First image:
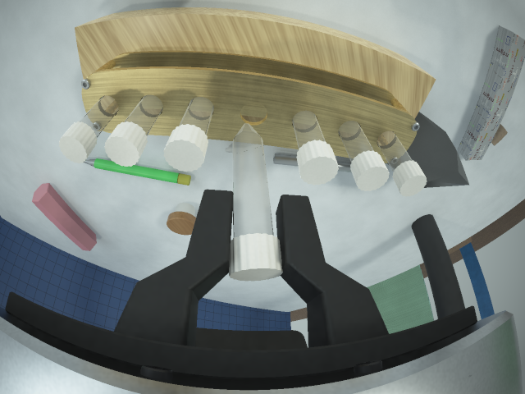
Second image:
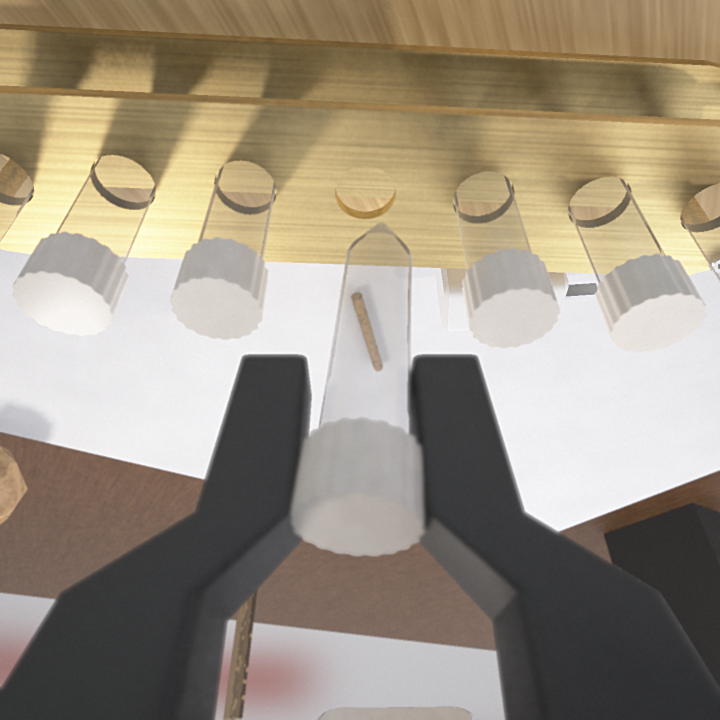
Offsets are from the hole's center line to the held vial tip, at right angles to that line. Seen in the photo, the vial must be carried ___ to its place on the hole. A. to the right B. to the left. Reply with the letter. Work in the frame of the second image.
B
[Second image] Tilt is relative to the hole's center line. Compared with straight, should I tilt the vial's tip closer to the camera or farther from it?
Closer to the camera.
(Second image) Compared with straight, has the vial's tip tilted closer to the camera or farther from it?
Farther from the camera.
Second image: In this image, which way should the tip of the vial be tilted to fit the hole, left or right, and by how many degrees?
Left, 4 degrees
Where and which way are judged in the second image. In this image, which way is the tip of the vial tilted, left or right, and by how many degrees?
Right, 4 degrees
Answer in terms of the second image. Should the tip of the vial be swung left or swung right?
It should be swung left.
